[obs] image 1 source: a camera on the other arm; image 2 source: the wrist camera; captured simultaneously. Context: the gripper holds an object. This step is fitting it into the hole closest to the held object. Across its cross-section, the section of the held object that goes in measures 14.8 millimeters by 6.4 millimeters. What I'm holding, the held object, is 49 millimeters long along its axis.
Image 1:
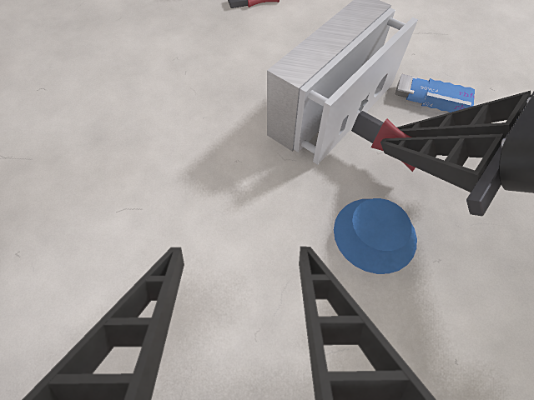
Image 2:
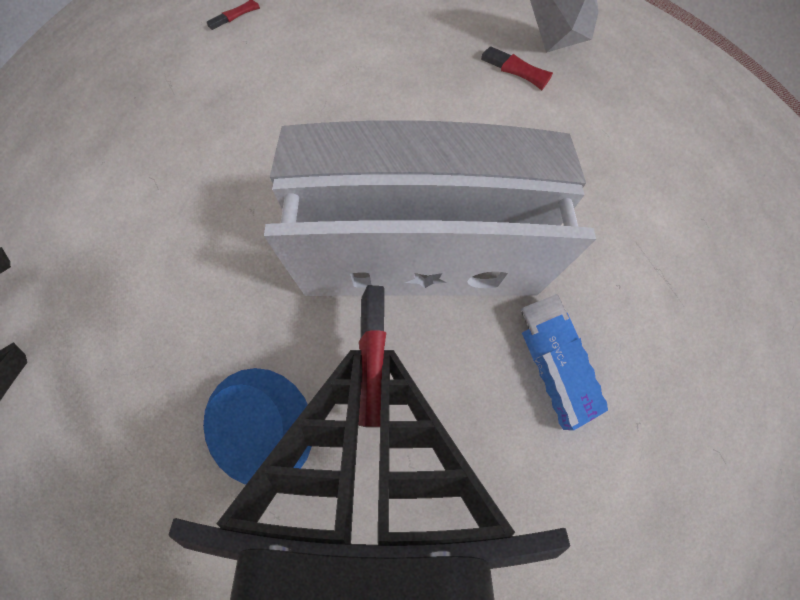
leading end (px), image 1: [356, 120]
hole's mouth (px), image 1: [343, 124]
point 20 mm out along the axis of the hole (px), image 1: [368, 139]
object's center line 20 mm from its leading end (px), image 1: [382, 135]
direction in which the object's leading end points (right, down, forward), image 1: [-0.77, -0.56, 0.32]
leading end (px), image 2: [372, 291]
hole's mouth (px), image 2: [361, 280]
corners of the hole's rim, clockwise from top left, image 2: [349, 272], [369, 272], [371, 287], [354, 287]
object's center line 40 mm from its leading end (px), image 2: [371, 400]
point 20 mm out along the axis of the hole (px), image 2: [360, 330]
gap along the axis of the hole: 6.3 mm
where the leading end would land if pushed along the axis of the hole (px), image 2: [372, 276]
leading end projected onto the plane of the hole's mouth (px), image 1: [348, 116]

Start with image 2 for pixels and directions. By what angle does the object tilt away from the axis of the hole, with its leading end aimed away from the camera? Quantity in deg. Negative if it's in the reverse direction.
0

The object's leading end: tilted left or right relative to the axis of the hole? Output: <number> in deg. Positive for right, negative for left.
0

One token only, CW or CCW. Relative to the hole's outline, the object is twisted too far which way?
CW

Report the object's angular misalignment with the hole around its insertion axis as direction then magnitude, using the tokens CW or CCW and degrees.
CW 14

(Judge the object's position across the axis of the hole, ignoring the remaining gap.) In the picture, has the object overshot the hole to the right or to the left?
It has overshot to the right.

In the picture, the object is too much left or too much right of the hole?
Too much right

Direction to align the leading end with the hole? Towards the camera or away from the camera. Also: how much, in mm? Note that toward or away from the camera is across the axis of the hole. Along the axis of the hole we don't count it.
away, 4.8 mm

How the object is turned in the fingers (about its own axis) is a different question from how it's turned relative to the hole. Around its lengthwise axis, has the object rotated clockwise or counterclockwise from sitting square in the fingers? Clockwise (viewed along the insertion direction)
clockwise
